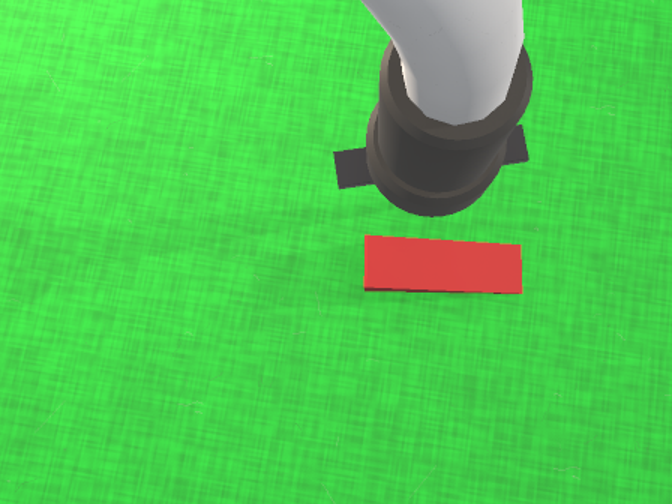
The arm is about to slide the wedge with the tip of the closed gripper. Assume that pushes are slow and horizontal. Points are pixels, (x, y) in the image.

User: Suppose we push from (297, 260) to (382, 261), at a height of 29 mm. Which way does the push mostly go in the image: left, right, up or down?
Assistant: right

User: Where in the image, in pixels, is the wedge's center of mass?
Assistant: (422, 265)

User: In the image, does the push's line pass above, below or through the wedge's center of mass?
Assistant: Through it

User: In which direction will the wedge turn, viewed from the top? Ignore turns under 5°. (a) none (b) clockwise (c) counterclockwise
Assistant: a
